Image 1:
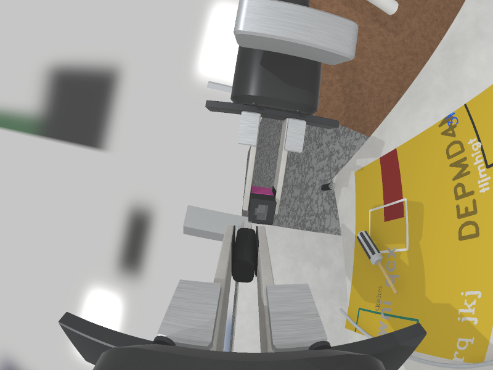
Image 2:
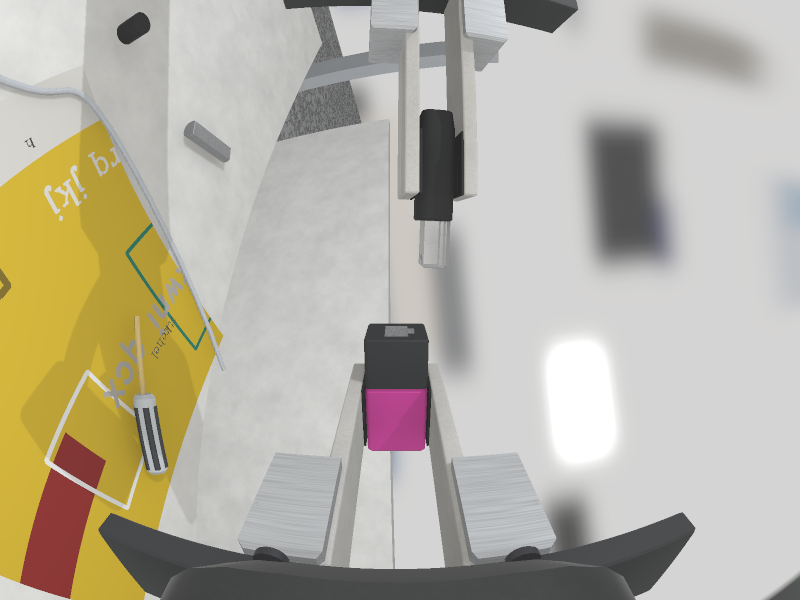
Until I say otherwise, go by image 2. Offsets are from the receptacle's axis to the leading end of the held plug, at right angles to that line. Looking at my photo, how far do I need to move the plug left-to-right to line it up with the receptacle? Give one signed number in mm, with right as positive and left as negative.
-11 mm
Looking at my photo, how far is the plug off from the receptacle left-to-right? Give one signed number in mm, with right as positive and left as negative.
+11 mm
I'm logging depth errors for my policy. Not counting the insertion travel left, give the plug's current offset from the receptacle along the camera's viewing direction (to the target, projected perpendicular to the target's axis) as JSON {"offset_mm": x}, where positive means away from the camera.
{"offset_mm": 6}
